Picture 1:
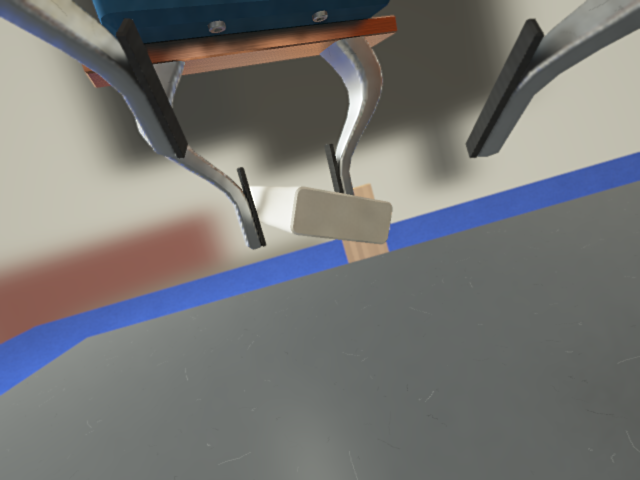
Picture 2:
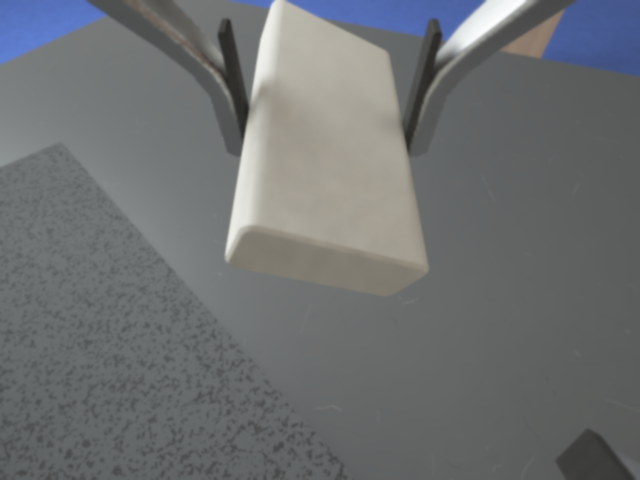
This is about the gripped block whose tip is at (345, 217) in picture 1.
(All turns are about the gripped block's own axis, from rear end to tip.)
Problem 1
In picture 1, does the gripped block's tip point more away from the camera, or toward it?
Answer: toward
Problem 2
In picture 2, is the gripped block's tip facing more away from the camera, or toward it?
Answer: toward
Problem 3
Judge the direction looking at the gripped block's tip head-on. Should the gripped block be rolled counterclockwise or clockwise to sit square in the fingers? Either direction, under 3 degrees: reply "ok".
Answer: counterclockwise
